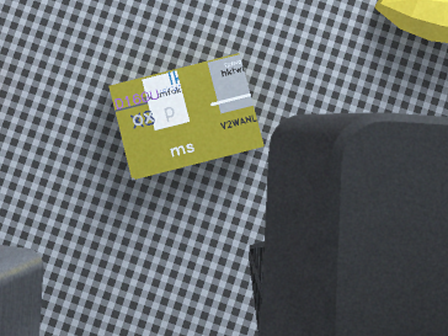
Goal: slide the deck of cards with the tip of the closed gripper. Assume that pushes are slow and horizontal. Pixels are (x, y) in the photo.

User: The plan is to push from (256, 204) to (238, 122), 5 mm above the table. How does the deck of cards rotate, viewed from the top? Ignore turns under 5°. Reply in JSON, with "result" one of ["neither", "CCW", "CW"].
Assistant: {"result": "CCW"}
